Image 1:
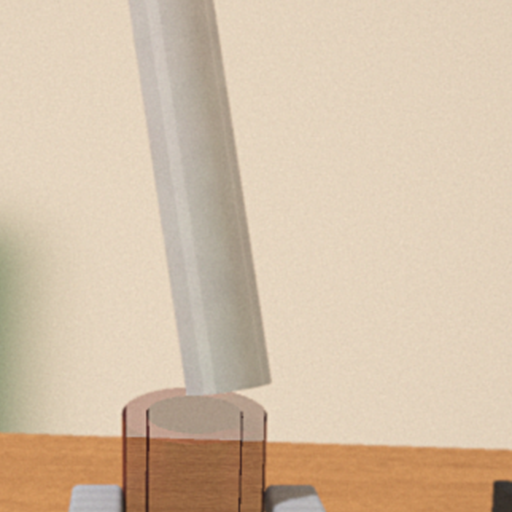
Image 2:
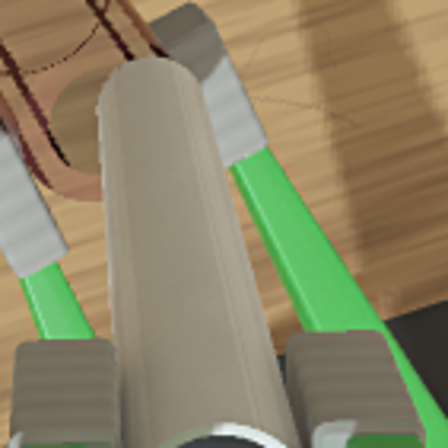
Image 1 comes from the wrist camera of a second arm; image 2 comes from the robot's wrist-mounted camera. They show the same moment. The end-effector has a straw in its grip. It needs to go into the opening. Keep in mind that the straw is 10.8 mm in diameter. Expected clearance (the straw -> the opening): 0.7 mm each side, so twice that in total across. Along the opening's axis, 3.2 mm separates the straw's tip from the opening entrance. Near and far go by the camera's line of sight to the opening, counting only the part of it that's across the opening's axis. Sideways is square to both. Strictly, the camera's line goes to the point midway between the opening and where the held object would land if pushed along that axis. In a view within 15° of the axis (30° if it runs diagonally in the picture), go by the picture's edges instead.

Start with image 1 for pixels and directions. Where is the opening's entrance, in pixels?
(194, 413)
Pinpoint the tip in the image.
(229, 388)
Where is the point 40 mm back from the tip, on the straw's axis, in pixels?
(181, 73)
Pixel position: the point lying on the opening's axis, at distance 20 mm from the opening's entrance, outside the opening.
(196, 258)
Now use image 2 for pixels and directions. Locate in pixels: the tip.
(151, 109)
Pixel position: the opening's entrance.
(106, 120)
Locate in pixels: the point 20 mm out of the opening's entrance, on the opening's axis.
(166, 214)
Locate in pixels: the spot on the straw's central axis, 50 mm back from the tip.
(178, 265)
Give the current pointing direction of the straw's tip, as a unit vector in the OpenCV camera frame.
[-0.03, -0.14, 0.99]
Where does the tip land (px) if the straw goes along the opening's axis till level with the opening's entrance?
(142, 96)
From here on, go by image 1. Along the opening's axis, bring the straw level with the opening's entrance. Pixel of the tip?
(228, 412)
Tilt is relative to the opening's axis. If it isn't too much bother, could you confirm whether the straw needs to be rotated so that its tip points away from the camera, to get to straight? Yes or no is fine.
Yes
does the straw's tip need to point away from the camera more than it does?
yes
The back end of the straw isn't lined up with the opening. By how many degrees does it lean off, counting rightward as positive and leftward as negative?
-10°
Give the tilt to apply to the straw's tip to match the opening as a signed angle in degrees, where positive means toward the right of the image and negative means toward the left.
-10°
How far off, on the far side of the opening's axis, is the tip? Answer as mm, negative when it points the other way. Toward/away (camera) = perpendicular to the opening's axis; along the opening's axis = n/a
0.8
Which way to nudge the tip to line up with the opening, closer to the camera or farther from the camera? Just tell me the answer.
closer
